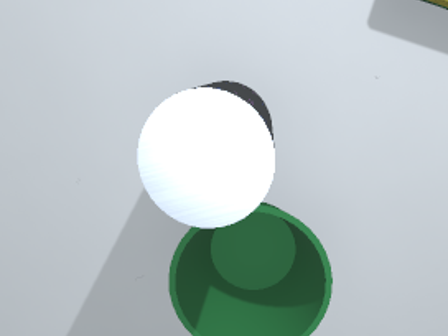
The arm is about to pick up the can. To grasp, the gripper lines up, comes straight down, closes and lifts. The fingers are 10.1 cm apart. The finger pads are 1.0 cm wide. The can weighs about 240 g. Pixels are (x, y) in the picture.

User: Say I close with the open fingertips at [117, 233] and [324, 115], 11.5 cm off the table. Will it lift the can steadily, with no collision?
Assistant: Yes.
